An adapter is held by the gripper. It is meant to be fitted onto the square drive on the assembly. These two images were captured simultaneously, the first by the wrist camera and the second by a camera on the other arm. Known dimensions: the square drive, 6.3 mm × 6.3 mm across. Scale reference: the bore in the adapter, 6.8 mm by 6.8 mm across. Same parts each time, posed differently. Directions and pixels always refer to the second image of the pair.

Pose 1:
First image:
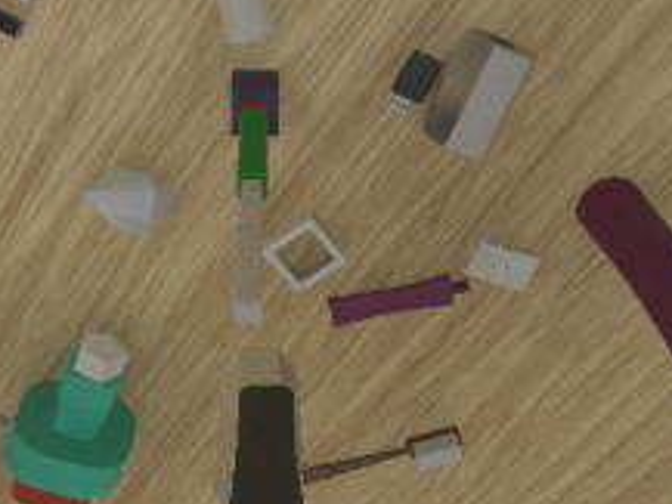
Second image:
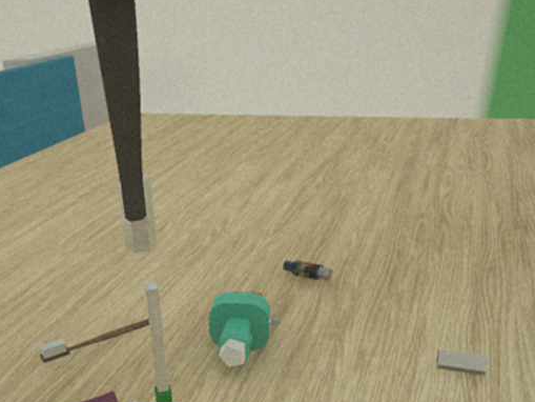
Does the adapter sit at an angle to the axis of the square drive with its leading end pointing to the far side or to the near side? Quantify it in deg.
0 deg
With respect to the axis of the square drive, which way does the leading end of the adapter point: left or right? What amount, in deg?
0 deg

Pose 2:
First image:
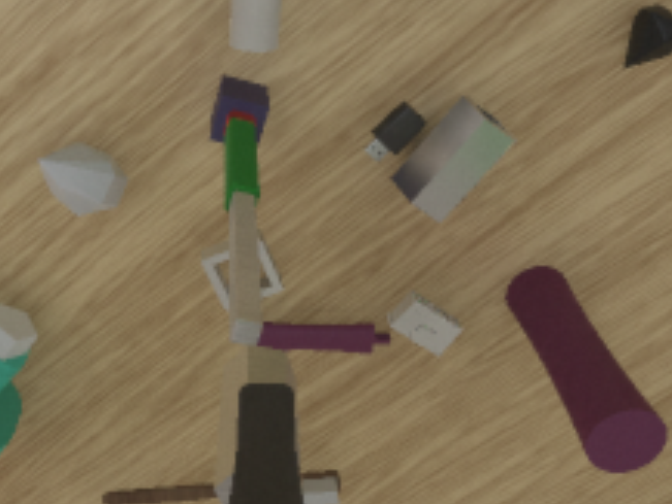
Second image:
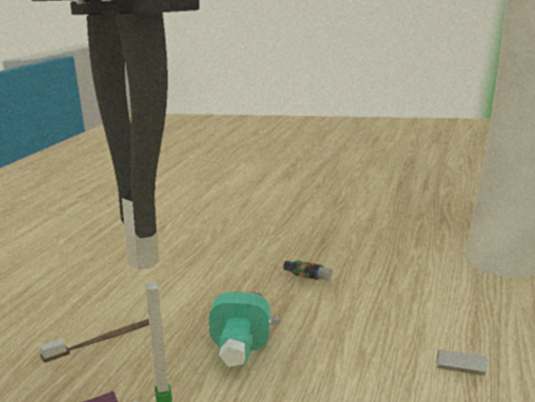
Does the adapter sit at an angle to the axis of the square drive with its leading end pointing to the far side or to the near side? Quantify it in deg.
1 deg to the near side
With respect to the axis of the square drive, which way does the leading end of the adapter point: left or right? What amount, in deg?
2 deg left
